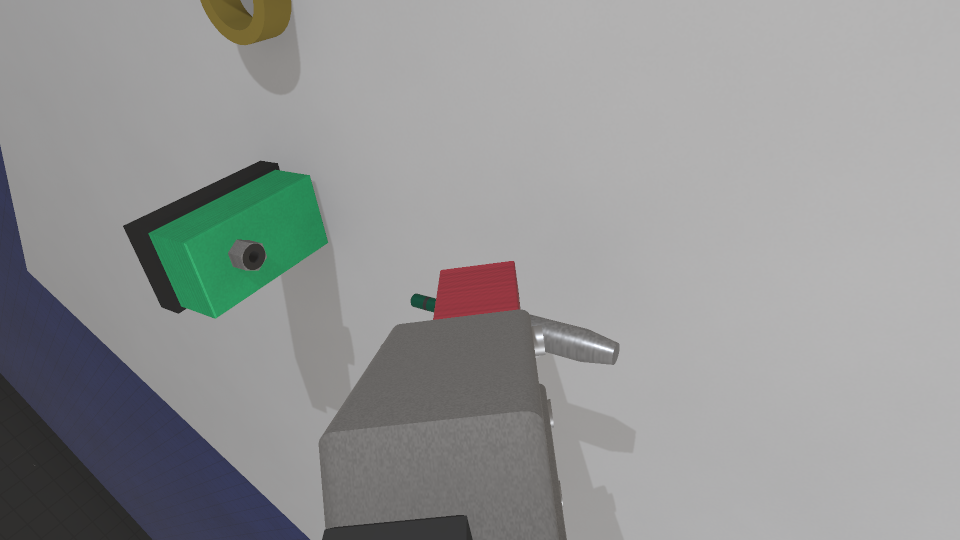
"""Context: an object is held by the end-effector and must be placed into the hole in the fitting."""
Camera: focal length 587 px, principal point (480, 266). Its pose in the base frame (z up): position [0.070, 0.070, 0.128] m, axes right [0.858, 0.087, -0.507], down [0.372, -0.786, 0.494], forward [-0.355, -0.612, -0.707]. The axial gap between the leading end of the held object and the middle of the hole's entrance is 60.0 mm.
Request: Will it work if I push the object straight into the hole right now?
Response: Yes. It's lined up and straight, so push it straight in.
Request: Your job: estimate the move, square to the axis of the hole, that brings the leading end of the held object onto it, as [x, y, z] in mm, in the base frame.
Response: [0.0, 0.0, 0.1]
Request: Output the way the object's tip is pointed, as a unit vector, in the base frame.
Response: [-0.98, -0.22, 0.00]
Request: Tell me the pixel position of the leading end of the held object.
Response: (413, 299)
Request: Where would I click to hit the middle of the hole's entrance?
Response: (254, 256)
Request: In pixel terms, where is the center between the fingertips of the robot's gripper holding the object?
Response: (484, 308)
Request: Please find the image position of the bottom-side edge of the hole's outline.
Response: (252, 262)
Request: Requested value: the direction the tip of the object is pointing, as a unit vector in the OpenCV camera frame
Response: [-0.86, -0.19, 0.48]
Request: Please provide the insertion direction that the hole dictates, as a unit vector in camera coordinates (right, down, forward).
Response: [-0.86, -0.19, 0.48]
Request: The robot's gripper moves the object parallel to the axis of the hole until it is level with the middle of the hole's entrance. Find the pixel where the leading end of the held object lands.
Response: (254, 256)
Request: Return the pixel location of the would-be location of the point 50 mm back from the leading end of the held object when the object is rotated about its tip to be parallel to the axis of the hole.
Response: (601, 350)
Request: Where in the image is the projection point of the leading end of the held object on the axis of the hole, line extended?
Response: (413, 299)
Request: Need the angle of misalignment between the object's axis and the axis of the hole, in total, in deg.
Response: 0°
